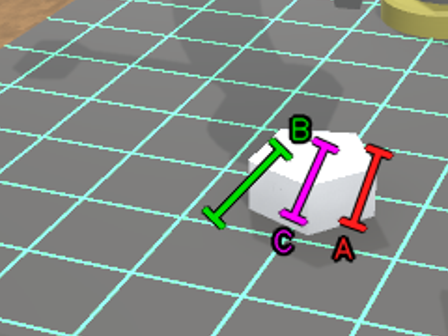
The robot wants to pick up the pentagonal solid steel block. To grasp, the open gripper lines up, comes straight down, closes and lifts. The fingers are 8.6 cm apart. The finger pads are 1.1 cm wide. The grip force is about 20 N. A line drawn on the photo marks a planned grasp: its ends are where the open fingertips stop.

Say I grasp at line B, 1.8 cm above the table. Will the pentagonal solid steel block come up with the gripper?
No.
